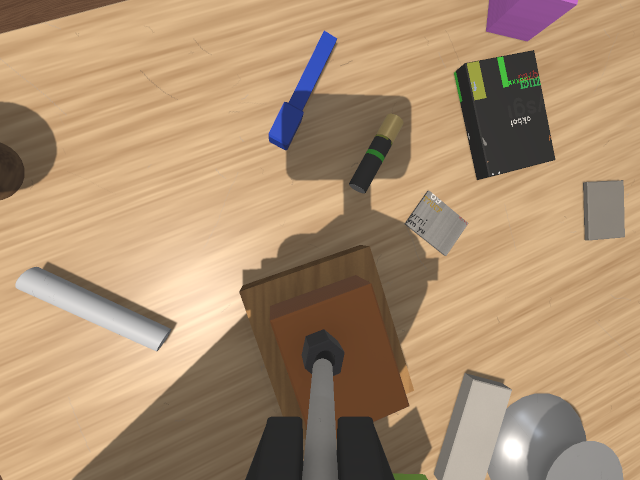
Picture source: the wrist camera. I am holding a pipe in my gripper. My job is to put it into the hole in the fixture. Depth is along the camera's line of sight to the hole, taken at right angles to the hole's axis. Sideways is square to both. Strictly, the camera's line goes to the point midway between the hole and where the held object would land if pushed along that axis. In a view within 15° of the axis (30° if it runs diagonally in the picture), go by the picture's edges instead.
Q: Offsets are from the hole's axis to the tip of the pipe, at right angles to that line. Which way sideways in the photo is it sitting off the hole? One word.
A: left

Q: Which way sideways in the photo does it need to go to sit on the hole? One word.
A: right

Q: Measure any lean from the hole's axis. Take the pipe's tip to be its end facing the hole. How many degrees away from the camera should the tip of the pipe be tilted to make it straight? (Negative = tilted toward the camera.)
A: -4°

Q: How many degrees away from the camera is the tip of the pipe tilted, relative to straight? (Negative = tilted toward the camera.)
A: 4°

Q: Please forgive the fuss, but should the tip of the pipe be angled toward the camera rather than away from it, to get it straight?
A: Yes

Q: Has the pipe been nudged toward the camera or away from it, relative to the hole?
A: Away from it

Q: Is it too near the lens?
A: No

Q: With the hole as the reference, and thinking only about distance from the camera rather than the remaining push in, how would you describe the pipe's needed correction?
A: Closer to the camera

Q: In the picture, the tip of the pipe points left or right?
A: right
